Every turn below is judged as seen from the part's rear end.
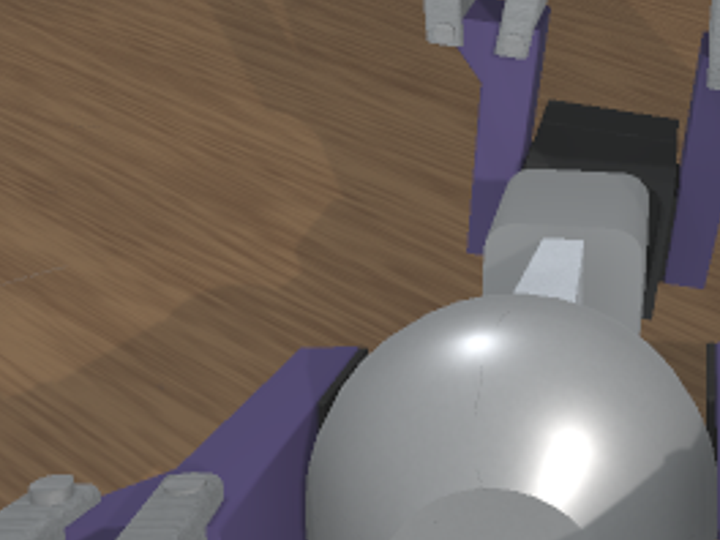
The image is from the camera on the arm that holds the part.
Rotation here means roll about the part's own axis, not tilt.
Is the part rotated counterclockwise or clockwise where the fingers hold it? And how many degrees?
4° clockwise
